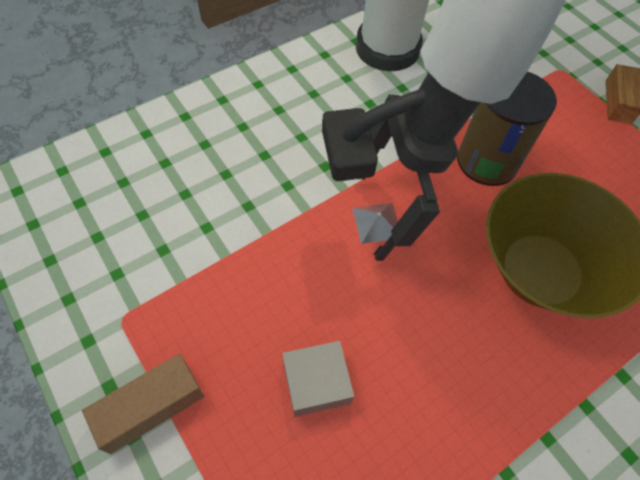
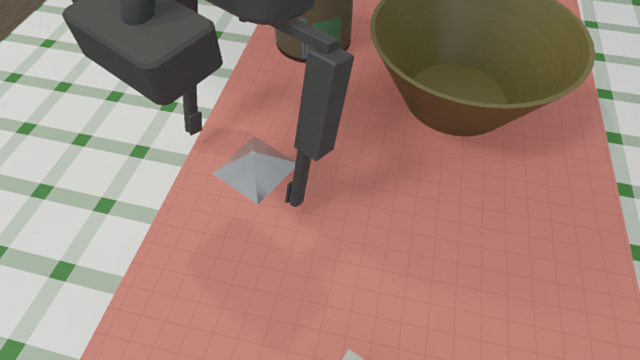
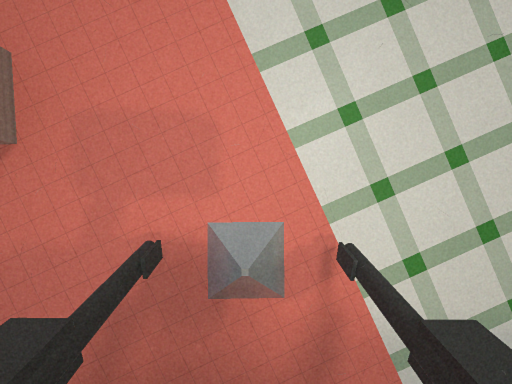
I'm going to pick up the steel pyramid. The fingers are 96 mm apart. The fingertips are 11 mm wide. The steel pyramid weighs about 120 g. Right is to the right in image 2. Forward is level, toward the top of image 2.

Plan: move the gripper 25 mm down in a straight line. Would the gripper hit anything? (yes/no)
yes
